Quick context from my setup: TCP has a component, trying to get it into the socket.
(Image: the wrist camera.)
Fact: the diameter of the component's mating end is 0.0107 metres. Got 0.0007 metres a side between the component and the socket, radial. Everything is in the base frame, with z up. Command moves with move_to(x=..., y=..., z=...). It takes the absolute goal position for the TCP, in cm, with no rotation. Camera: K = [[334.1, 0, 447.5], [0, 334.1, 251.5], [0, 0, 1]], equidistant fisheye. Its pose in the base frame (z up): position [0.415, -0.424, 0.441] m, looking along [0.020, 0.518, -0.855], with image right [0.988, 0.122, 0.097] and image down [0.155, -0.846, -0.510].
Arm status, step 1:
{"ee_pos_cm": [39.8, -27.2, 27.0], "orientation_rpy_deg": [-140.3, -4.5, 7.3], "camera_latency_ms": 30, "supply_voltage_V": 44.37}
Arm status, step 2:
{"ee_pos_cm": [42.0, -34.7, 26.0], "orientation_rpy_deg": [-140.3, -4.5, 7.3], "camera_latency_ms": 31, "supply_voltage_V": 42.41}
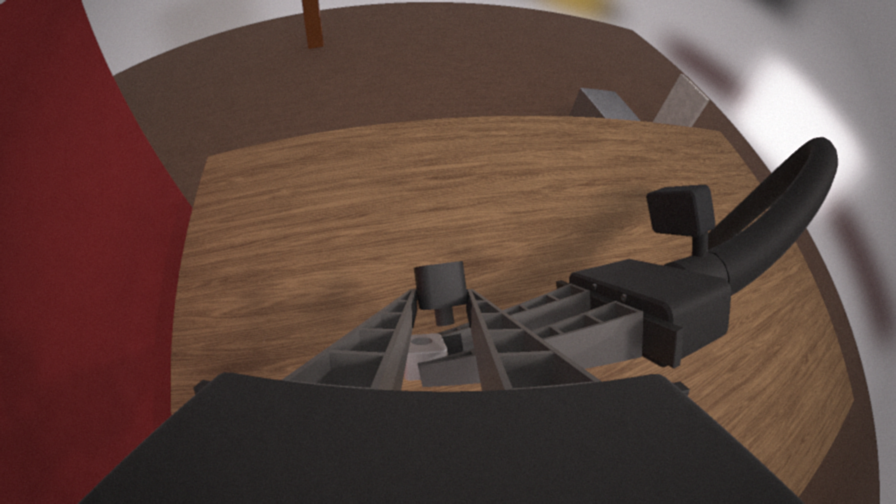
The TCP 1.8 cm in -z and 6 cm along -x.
move_to(x=36.0, y=-34.7, z=24.2)
